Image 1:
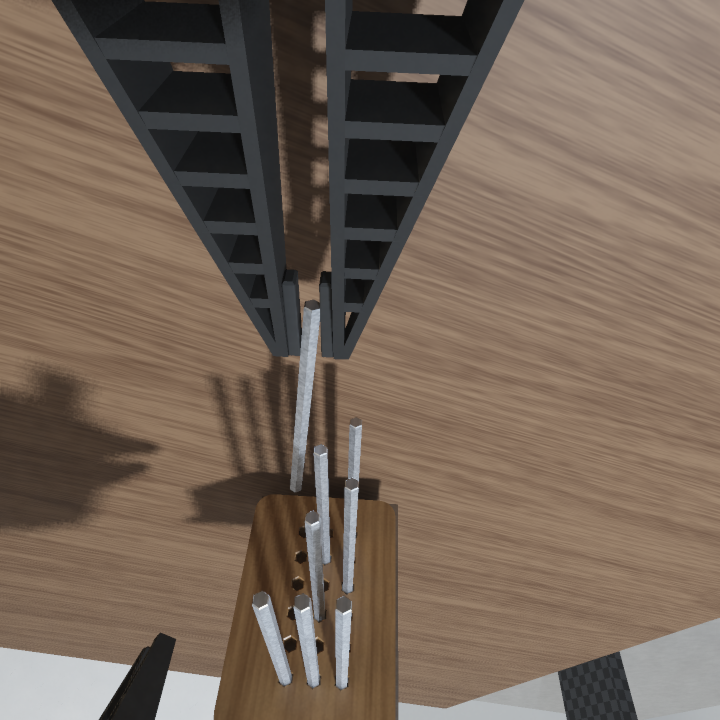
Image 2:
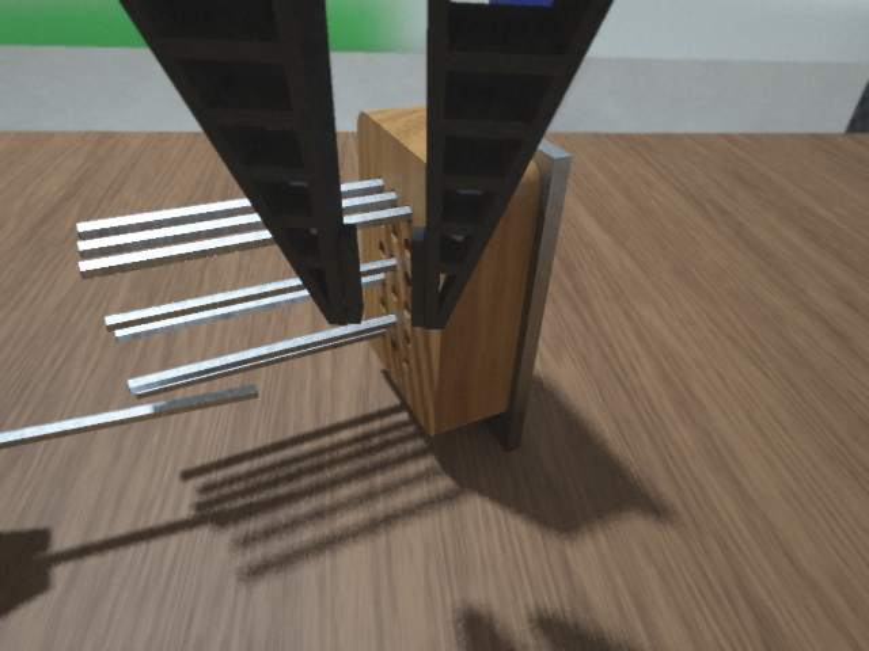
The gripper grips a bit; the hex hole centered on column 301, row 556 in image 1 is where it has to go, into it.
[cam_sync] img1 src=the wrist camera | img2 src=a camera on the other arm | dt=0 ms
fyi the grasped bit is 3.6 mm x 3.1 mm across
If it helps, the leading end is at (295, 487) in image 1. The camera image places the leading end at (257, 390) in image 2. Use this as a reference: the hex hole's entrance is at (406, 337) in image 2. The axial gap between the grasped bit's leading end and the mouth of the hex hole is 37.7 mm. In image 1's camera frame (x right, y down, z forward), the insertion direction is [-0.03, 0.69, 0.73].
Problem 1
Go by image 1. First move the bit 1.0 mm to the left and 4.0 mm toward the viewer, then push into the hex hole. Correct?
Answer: No. Swing the bit's tail end 5.8° to the left, pivoting on its leading end. Then make that move, and push it straight in.
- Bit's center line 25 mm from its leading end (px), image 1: (300, 436)
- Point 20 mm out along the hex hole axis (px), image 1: (297, 529)
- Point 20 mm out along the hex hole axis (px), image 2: (330, 357)
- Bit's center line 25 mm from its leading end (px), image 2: (139, 413)
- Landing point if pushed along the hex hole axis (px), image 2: (406, 349)
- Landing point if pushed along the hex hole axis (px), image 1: (302, 544)
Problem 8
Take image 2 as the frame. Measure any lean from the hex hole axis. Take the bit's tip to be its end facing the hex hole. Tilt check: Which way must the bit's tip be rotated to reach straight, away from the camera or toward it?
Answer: The tip must be rotated 4.3° away from the camera.
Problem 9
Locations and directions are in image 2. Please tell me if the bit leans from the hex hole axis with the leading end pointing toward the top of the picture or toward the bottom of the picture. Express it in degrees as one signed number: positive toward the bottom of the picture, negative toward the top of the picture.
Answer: 4.4
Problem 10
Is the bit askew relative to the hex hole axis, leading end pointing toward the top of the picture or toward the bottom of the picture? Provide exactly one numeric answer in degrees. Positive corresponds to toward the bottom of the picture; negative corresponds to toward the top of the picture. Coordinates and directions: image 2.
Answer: 4.4
